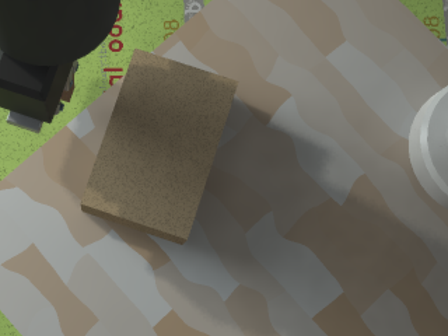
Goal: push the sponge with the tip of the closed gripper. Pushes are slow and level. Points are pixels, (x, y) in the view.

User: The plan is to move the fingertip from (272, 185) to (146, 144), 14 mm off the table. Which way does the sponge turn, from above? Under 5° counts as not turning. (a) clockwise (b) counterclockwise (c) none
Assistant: c

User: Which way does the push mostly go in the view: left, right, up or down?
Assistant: left
